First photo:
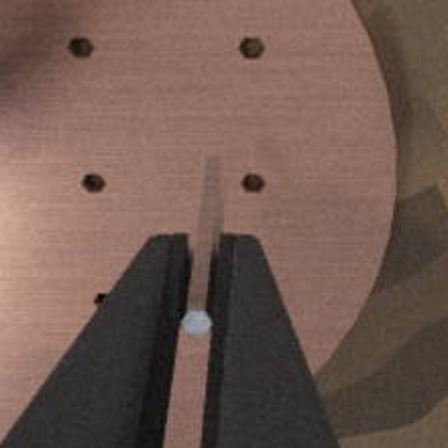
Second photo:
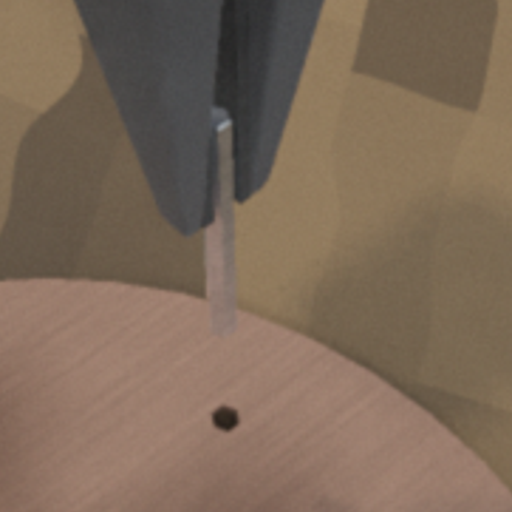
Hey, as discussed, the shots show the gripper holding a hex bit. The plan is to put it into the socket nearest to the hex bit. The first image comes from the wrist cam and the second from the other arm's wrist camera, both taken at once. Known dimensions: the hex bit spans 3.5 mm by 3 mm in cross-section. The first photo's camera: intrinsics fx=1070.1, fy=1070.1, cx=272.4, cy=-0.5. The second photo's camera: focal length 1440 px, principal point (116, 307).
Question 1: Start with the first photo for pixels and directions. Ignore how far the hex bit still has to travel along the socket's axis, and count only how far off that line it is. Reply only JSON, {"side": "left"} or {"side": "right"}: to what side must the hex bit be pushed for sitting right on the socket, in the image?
{"side": "right"}
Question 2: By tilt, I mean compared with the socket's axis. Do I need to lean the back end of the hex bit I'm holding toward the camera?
No.
